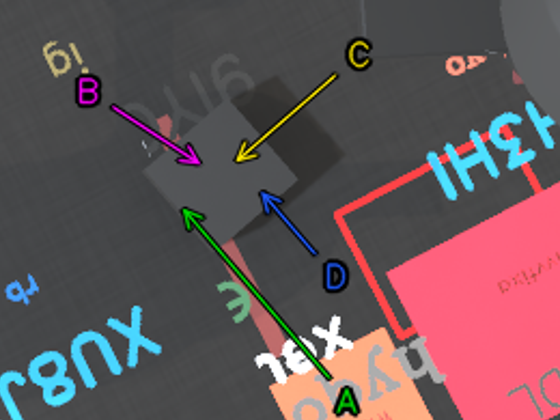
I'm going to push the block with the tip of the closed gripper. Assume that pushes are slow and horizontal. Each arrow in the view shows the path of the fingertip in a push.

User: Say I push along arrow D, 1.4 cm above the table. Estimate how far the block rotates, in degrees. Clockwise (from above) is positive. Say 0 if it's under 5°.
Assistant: -11
